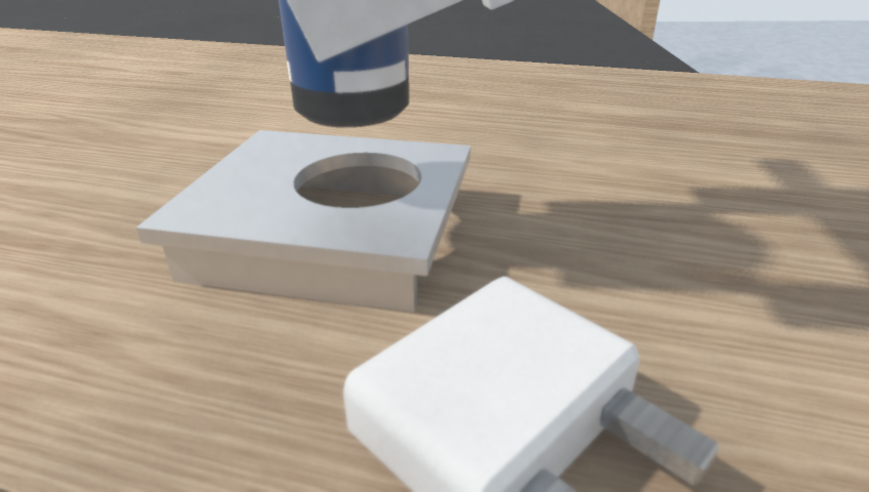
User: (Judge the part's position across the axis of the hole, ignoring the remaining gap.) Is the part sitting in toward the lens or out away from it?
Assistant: in
